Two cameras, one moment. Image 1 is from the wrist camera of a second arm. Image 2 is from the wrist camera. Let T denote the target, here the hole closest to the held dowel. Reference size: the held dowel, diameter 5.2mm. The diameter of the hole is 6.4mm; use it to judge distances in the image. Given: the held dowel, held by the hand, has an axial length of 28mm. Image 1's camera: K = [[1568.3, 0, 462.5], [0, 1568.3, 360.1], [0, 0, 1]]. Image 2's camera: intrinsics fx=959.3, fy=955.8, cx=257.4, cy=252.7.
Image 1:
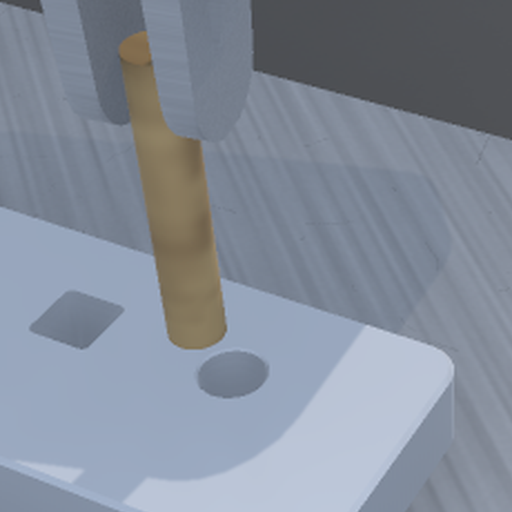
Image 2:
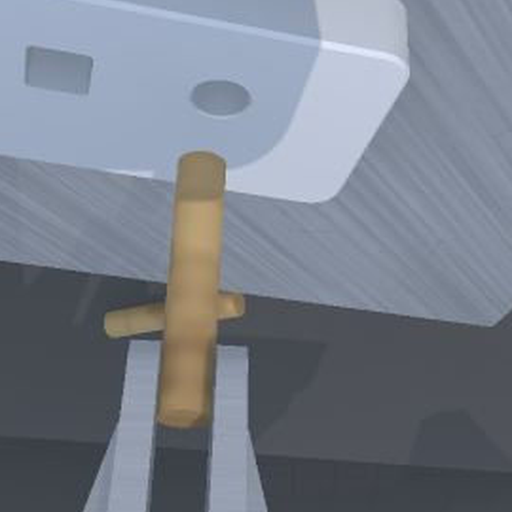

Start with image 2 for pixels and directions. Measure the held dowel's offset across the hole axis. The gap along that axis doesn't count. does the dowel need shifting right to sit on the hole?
yes
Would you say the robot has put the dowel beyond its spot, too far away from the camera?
Yes
